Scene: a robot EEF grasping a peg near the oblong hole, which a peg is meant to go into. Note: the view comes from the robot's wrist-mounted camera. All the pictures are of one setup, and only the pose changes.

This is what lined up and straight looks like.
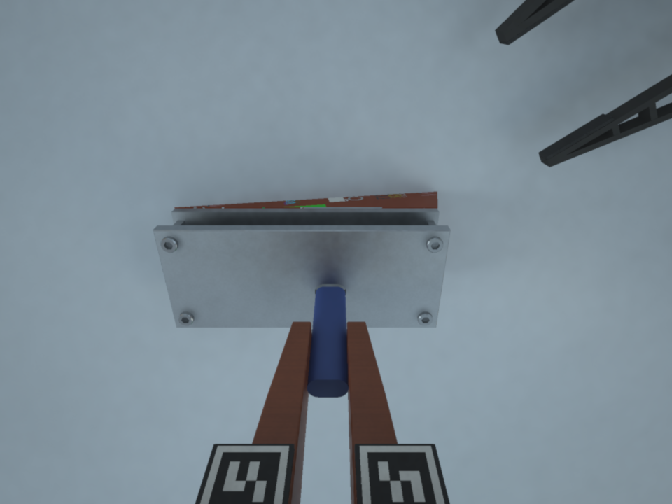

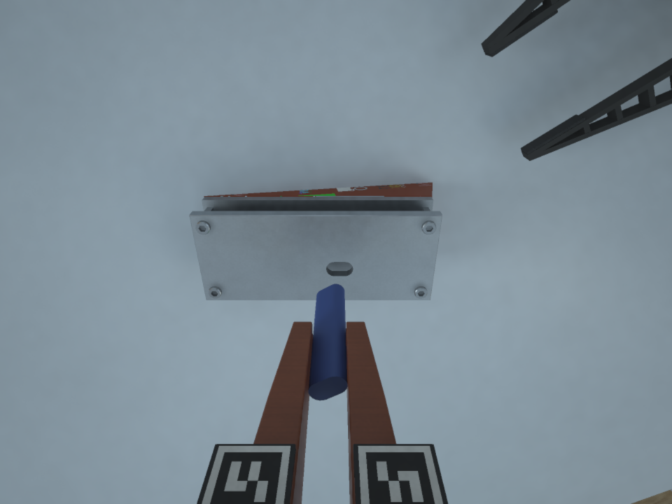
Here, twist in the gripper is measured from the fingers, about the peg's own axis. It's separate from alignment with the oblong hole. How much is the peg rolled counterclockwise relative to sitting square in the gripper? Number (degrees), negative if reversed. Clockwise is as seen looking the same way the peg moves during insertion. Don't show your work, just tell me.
30

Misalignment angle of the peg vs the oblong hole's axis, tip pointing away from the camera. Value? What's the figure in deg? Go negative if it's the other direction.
1

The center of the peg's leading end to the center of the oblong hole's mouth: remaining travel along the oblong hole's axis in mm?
28 mm

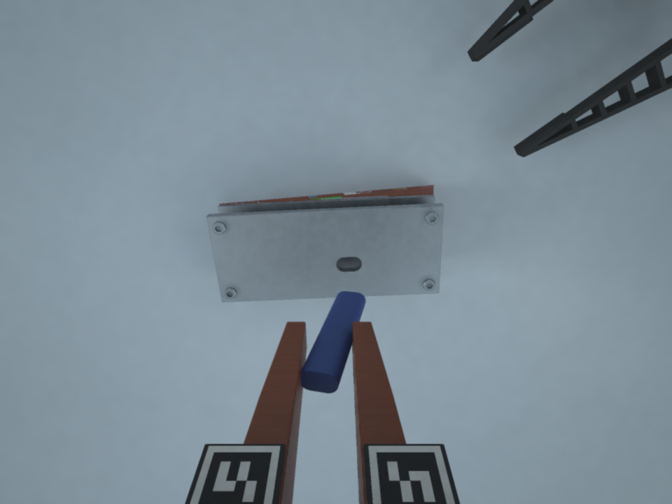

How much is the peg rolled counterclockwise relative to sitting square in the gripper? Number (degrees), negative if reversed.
0

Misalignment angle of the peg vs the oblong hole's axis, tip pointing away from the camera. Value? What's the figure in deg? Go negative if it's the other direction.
0

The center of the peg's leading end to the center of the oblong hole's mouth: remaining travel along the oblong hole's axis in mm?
36 mm

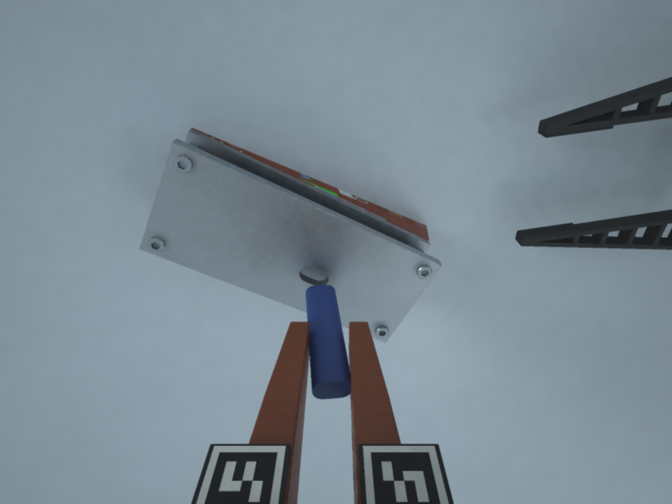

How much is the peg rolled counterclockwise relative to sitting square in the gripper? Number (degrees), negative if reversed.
0

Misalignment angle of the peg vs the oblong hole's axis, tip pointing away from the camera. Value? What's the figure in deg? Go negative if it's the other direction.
-1

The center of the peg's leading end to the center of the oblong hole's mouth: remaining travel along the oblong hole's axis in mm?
6 mm

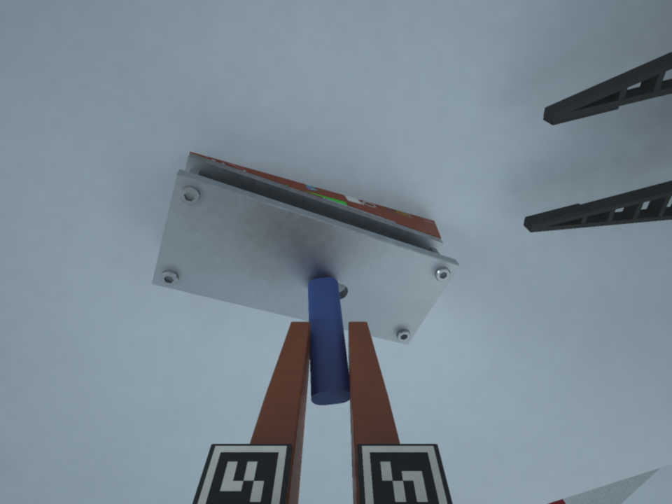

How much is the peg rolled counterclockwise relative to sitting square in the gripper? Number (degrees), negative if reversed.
4

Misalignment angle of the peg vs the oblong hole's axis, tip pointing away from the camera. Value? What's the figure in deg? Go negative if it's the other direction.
-7

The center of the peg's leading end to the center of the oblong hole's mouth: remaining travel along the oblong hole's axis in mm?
1 mm

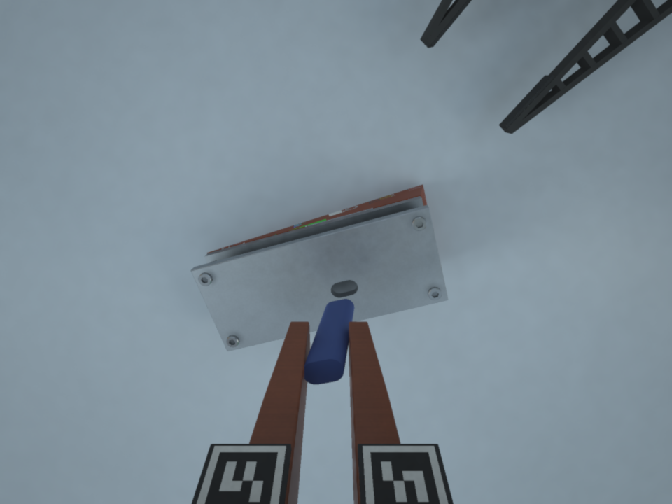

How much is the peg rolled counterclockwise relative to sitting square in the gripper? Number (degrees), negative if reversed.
14

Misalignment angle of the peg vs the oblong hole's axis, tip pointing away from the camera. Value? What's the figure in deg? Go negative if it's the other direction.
7

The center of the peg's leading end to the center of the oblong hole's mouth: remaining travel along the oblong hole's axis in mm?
22 mm
